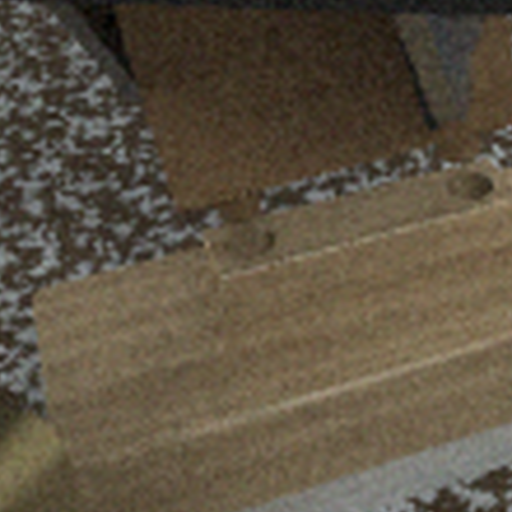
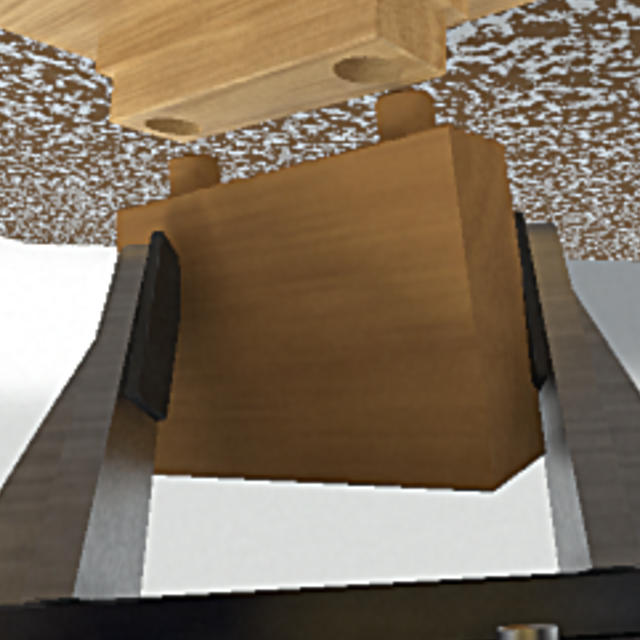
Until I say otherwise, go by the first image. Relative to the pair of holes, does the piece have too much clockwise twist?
Yes.
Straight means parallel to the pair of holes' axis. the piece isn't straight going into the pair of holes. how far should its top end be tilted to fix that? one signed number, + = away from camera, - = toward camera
-6.3°
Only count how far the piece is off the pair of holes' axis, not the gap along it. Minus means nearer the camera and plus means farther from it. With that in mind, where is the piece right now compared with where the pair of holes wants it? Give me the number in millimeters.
+5.6 mm
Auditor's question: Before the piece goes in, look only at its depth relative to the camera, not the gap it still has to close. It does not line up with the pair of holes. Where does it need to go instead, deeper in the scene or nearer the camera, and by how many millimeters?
Nearer the camera, 5.6 mm
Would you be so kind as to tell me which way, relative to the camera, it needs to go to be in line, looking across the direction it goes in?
Toward the camera
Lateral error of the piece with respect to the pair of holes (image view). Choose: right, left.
Left
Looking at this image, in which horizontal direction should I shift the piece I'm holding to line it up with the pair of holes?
To the right.
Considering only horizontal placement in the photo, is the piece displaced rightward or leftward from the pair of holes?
It's displaced leftward.
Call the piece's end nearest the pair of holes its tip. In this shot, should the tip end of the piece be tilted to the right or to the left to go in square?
It should be tilted to the left.
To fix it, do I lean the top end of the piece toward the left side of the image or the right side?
Right side
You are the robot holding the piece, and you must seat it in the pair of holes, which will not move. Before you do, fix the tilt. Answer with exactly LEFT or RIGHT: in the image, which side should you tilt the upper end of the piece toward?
RIGHT
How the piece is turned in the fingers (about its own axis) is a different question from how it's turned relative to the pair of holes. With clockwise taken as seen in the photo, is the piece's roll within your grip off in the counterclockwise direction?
Yes
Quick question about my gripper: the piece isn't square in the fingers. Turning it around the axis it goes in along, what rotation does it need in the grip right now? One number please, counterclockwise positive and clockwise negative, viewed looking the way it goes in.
-31.6°
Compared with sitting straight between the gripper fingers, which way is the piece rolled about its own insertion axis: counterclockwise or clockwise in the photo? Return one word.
counterclockwise
